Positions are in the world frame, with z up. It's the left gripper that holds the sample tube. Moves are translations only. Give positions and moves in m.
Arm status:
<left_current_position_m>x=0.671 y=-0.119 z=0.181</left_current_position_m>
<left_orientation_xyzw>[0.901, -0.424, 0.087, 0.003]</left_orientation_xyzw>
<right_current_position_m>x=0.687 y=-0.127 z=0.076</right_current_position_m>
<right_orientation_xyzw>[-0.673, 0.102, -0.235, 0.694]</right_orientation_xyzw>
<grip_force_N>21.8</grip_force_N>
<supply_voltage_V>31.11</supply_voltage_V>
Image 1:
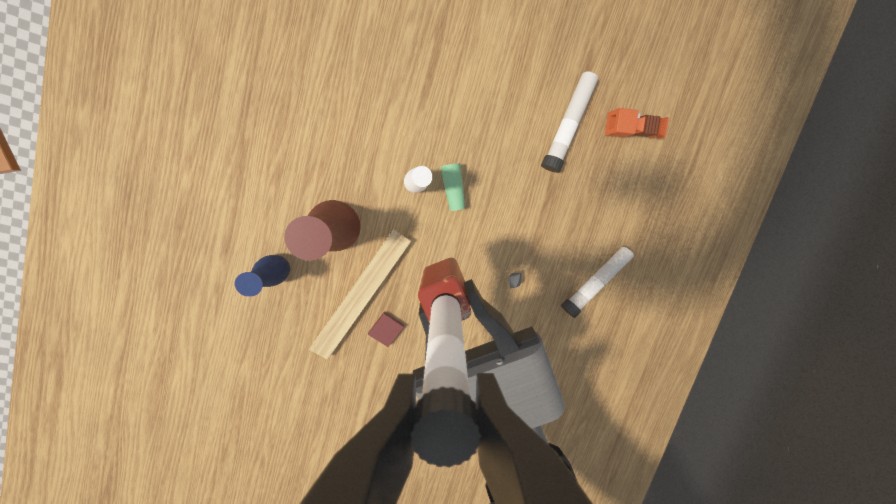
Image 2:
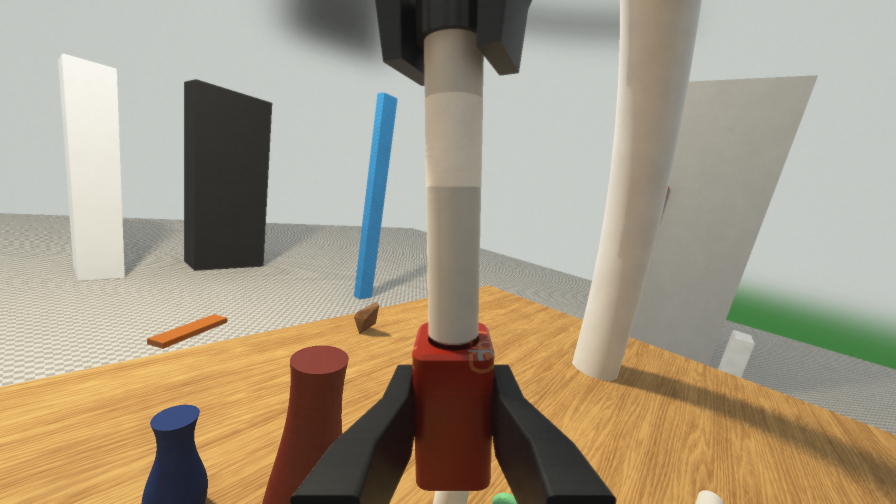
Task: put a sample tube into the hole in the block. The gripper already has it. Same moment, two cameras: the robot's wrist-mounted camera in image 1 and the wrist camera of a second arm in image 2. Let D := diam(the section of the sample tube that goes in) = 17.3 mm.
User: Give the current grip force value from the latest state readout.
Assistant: 21.8 N
